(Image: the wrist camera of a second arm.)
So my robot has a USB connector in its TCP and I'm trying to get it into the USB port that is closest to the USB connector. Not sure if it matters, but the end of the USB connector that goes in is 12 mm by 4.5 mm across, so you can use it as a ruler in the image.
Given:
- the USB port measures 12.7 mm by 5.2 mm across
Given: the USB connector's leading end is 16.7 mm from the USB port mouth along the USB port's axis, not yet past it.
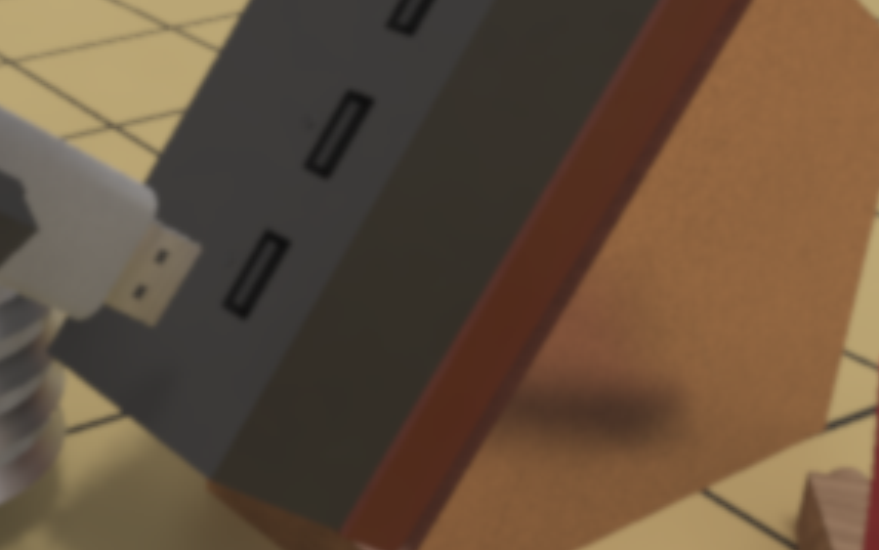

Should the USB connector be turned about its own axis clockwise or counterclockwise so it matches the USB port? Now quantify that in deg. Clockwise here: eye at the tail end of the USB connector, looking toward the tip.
Counterclockwise, 2°

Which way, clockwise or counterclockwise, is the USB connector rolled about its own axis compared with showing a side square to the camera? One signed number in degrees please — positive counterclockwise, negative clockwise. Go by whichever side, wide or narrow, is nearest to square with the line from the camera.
-6

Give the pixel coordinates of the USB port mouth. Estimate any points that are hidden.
[256, 274]

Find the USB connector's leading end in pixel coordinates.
[167, 280]

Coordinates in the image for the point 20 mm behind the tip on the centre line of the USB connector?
[65, 229]

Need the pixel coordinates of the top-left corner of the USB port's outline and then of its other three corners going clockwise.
[266, 226], [293, 241], [245, 322], [219, 306]

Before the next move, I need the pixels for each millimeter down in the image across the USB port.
7.3

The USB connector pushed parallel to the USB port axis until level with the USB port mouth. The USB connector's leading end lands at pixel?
[244, 319]
